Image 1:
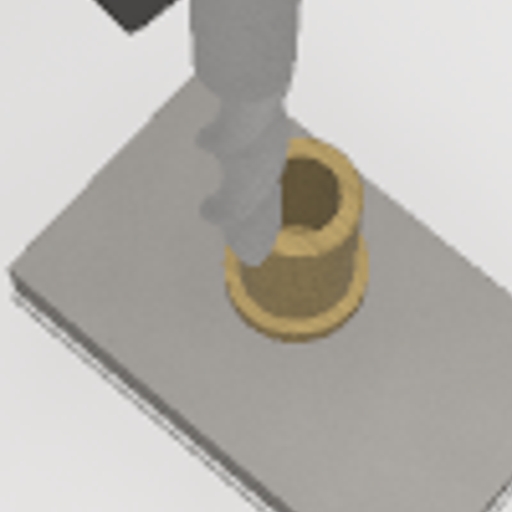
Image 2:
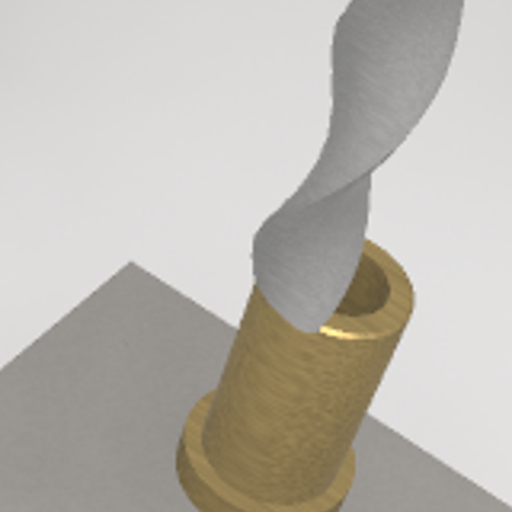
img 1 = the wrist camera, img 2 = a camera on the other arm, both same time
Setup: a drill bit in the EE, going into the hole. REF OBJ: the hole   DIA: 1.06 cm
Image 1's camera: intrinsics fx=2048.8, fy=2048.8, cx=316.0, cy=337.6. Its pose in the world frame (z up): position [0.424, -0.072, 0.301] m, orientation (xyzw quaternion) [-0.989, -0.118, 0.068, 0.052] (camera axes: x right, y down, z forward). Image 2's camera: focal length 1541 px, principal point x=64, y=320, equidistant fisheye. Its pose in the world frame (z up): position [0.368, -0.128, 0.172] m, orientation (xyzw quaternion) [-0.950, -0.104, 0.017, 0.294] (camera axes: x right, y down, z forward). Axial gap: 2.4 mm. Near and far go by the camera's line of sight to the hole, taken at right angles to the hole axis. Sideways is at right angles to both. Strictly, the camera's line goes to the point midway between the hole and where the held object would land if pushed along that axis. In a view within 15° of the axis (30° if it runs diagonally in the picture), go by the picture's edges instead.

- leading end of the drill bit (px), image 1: x=240, y=231
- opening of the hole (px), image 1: x=299, y=195
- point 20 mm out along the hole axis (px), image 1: x=302, y=134
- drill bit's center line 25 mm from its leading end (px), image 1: x=241, y=166
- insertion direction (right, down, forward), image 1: [-0.02, 0.29, 0.96]
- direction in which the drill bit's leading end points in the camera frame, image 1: [-0.04, 0.24, 0.97]
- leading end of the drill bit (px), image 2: x=286, y=296
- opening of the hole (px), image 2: x=340, y=278
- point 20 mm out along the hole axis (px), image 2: x=401, y=125
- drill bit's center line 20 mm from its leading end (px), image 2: x=351, y=143
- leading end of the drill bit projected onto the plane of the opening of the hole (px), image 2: x=280, y=313
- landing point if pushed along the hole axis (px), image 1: x=240, y=237

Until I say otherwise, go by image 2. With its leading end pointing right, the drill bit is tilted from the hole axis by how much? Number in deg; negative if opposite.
-2

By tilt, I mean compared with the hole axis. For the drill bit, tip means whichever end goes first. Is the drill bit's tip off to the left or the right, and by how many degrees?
The left, 2°

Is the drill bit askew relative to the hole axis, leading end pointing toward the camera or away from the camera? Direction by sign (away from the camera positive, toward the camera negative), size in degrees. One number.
2

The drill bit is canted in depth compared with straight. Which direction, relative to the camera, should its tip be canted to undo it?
Toward the camera

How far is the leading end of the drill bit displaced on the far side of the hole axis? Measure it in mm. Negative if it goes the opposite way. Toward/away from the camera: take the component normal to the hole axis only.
-8

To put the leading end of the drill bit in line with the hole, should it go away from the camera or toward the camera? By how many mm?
8 mm away
